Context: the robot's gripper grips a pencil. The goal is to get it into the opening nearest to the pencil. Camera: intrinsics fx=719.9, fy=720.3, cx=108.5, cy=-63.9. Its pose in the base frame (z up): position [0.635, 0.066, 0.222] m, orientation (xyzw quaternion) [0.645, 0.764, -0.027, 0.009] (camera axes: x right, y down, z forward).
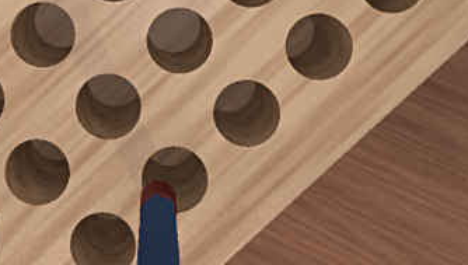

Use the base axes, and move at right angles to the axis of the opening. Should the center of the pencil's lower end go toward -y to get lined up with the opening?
no

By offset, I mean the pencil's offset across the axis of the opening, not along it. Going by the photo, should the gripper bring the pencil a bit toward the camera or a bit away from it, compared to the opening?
A bit toward the camera, 3 mm.

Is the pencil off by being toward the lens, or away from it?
Away from the lens, 3 mm.

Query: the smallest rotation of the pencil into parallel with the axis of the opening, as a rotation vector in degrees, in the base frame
[-1, 1, 0]

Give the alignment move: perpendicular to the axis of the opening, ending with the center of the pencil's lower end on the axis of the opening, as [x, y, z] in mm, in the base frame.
[-4.0, 3.3, 0.0]

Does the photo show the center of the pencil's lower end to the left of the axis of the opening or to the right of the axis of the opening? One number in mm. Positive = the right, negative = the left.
-4

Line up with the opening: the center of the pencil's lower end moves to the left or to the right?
right

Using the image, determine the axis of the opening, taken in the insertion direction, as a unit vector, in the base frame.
[0.00, 0.00, -1.00]

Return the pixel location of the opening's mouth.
(174, 179)

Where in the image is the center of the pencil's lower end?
(158, 196)

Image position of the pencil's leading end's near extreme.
(156, 183)

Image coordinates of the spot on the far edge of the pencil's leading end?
(159, 210)

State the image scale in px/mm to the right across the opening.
4.2

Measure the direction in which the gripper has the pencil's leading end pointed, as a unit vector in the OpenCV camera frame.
[0.06, 0.05, 1.00]

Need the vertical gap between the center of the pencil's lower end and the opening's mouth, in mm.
2

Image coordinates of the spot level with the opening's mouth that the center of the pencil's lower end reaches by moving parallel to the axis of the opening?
(157, 193)
